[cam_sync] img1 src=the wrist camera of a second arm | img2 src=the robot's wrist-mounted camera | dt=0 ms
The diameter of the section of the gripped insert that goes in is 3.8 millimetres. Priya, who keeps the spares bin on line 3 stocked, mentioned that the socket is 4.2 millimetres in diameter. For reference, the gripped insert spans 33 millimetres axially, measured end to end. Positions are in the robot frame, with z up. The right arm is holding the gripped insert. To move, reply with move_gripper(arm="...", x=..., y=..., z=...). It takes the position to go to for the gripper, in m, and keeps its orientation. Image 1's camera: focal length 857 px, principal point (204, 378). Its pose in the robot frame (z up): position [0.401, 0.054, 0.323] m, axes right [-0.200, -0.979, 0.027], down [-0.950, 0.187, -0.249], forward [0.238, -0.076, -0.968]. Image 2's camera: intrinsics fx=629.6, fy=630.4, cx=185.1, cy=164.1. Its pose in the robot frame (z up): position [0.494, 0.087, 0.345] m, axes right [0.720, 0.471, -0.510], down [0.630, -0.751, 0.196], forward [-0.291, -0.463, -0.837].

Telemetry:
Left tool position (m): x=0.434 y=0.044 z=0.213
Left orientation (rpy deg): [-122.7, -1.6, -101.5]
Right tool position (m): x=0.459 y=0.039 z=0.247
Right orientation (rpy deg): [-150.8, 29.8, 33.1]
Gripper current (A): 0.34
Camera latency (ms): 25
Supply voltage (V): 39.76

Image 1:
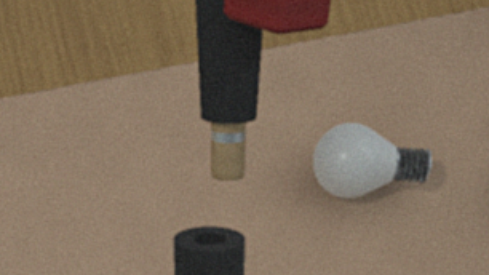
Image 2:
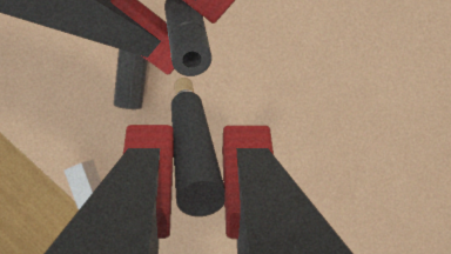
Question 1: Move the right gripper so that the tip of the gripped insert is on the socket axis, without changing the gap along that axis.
move_gripper(arm="right", x=0.461, y=0.041, z=0.246)

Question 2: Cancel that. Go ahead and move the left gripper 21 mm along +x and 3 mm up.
move_gripper(arm="left", x=0.455, y=0.044, z=0.216)
